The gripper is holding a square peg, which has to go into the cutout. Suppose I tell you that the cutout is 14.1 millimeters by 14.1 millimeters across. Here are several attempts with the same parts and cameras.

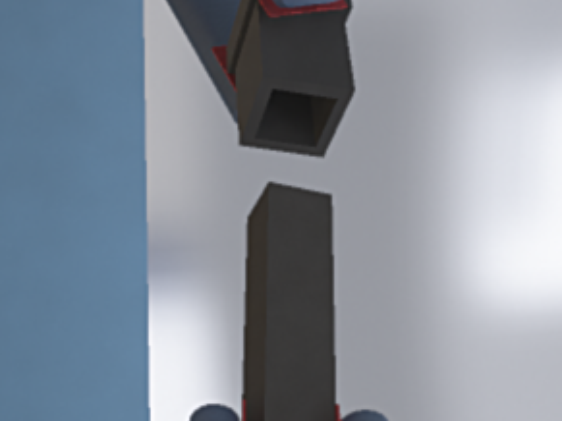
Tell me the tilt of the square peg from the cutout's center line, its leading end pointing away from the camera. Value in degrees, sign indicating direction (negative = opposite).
-6
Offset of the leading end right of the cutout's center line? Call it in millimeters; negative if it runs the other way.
-3
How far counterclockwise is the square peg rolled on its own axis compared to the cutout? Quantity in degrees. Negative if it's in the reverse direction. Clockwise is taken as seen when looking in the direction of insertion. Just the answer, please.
-4
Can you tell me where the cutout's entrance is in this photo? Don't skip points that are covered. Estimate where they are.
[295, 119]
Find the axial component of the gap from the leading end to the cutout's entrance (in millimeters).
17

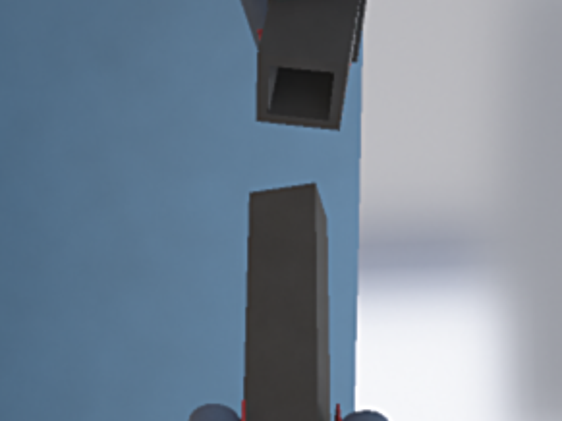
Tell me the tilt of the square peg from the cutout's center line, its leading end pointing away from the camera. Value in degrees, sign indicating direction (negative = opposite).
-4
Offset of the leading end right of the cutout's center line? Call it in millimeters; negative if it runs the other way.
2
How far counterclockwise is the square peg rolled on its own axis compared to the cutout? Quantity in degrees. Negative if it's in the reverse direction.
14
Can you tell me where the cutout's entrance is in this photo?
[299, 94]
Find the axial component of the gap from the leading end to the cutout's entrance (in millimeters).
29

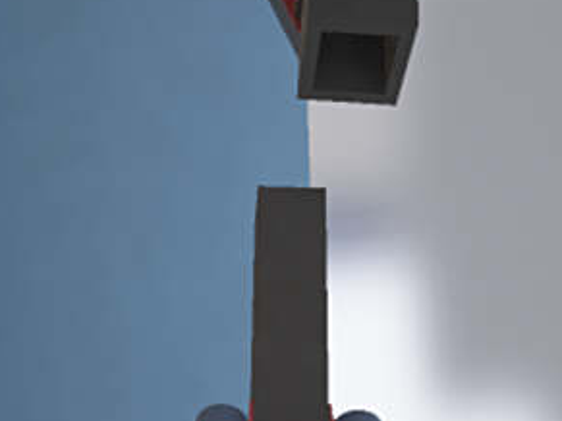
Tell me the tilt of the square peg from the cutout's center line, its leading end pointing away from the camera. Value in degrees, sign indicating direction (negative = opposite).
-4
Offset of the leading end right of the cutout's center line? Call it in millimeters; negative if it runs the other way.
-12
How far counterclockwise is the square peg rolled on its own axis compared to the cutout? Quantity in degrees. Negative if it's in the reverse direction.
0
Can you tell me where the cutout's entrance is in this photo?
[354, 64]
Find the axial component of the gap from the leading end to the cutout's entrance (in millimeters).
13
